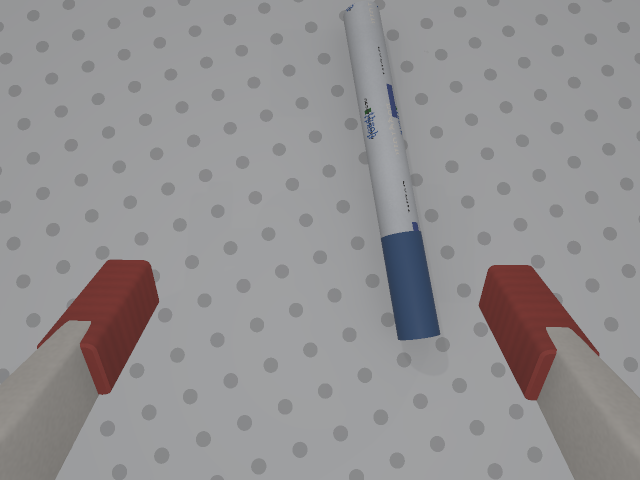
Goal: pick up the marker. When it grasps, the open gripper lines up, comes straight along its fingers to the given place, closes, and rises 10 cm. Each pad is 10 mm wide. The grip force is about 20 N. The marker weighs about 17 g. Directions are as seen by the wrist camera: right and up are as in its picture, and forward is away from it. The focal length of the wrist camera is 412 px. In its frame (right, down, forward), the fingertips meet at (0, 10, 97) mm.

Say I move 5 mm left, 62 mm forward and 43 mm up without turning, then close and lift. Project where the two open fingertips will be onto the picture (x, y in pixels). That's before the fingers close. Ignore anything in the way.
(207, 154) and (405, 157)

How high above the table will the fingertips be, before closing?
18 mm

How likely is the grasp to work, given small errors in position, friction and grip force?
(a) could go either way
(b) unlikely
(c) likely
b
